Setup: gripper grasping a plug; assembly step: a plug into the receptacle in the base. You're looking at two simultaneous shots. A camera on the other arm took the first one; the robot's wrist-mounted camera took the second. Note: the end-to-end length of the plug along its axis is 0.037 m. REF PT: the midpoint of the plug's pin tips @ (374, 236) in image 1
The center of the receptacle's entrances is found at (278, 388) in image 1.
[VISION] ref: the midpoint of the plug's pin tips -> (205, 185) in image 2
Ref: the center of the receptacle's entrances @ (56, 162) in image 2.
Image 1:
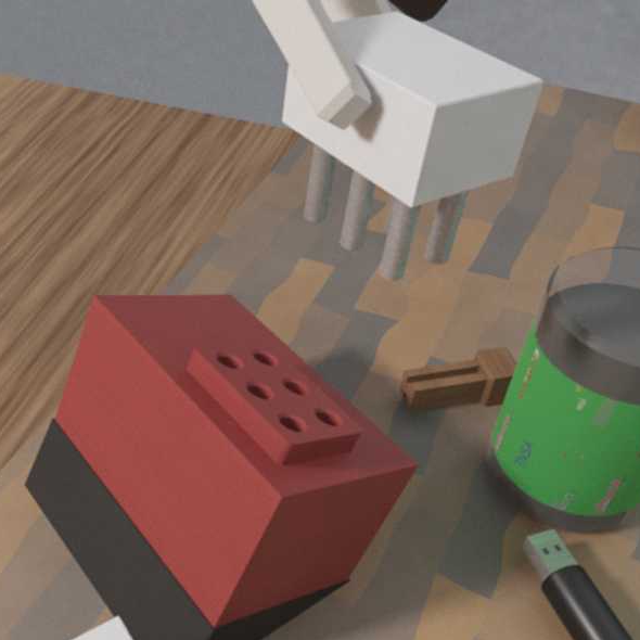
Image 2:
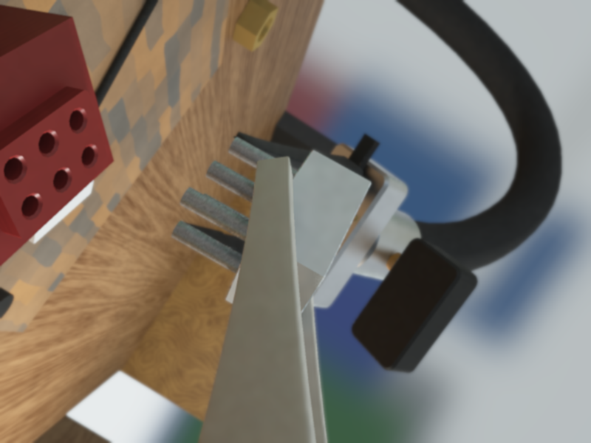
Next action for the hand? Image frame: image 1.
Tilt the plug's tail end 13 degrees right and 15 degrees to the far side, pivoting on its leading end. Twist it 2 degrees counterclockwise, as seen from its tail end. Move the plug 4.5 mm left and 3.1 mm to the far side. Then slide it straight in.
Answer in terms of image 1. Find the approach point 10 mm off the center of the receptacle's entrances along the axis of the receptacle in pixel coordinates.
(295, 352)
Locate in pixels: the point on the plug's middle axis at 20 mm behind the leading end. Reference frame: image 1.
(394, 143)
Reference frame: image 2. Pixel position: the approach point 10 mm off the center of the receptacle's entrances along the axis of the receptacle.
(86, 170)
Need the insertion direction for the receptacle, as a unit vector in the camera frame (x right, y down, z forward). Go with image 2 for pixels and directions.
[-0.93, -0.24, 0.26]
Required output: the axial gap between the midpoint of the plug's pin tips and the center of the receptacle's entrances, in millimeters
42.3
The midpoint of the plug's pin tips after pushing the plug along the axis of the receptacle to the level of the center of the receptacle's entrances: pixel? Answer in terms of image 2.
(69, 151)
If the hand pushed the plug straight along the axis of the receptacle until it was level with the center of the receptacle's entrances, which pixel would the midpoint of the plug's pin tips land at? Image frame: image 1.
(292, 402)
